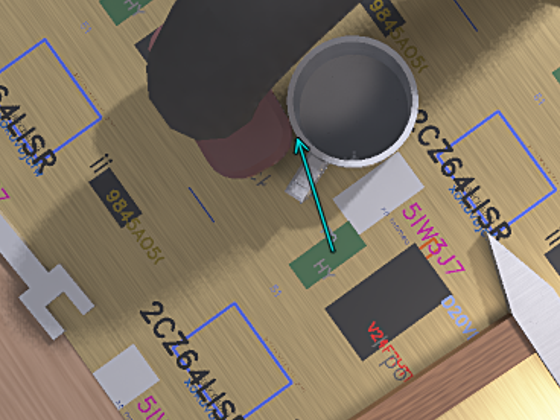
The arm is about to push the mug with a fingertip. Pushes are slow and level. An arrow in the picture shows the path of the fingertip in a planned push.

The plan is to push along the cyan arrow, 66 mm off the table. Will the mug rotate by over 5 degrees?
Yes.
